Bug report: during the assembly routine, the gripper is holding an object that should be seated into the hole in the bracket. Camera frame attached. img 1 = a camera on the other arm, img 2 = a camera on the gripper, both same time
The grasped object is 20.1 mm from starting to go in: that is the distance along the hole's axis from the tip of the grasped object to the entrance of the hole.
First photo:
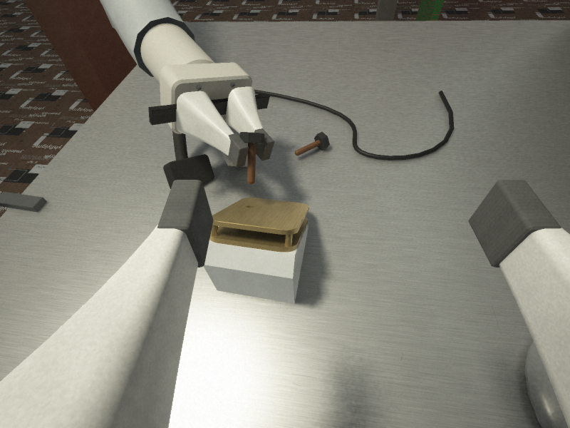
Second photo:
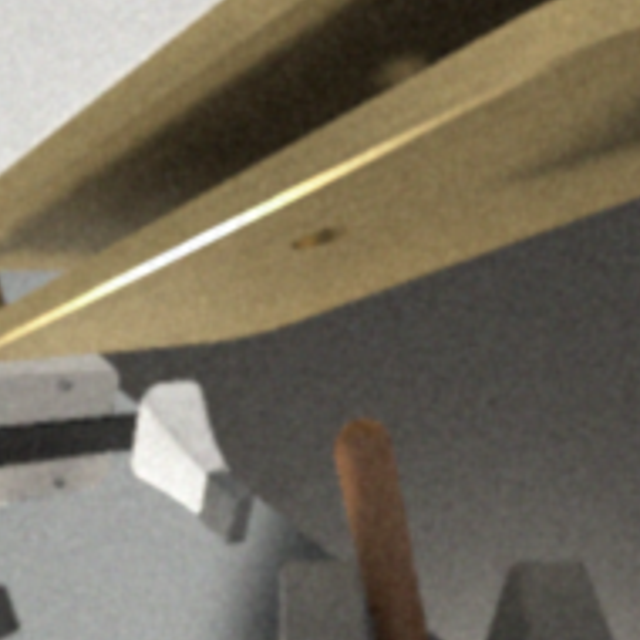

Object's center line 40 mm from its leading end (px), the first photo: x=252, y=136
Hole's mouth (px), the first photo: x=249, y=206
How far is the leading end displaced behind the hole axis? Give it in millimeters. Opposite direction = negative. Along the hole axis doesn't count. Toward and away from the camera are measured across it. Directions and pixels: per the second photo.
0.0
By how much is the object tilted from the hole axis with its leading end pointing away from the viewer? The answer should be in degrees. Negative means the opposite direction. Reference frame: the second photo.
2
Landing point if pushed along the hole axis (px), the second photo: x=322, y=237
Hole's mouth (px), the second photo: x=321, y=237
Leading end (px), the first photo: x=251, y=184
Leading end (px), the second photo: x=357, y=419
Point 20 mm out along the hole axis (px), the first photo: x=250, y=184
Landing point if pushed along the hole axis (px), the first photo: x=249, y=206
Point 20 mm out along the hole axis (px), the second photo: x=357, y=419
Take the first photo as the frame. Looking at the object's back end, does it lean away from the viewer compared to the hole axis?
Yes
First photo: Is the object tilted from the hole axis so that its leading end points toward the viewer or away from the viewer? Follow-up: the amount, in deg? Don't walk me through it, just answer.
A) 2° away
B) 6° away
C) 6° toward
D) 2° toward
D
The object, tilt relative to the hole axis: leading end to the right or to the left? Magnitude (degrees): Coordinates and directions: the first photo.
Right, 1°
